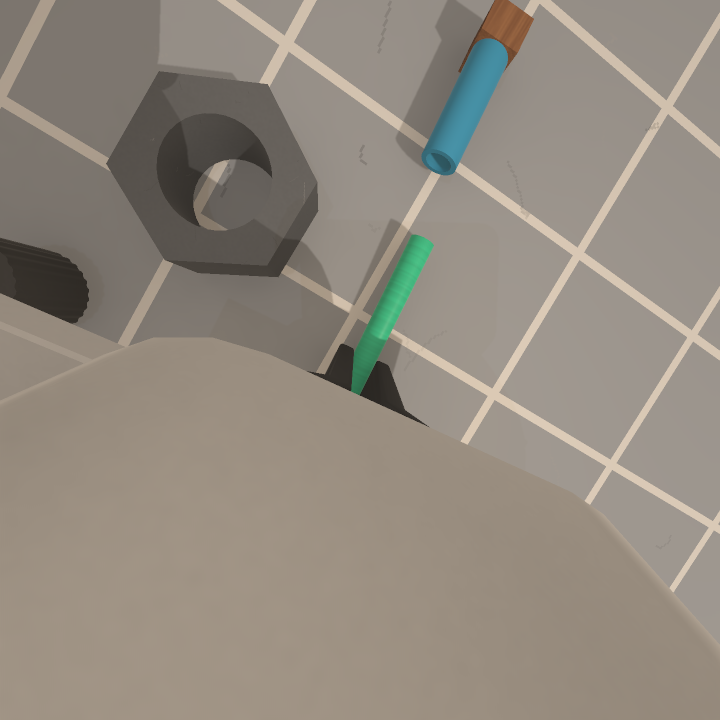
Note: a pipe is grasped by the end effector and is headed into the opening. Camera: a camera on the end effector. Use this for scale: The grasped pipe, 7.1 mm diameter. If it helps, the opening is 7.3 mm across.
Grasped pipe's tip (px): (422, 241)
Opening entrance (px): (438, 162)
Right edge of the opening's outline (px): (450, 168)
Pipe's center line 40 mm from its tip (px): (359, 368)
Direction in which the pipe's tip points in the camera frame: [0.44, -0.89, -0.09]
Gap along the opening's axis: 19.8 mm
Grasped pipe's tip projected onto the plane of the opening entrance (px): (454, 175)
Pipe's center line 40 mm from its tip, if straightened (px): (360, 369)
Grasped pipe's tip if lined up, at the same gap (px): (405, 230)
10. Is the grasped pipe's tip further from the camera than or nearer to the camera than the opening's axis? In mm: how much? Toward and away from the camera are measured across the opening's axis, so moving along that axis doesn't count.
Further, 2.0 mm
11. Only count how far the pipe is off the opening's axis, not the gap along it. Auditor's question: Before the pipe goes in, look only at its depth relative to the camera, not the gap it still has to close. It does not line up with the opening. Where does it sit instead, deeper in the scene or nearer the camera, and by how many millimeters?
Deeper in the scene, 2.0 mm
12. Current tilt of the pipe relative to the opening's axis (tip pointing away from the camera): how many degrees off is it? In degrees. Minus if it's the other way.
-2.2
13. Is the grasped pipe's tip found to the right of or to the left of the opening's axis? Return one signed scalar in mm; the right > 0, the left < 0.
5.4
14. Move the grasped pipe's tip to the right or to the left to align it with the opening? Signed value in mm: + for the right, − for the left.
-5.4
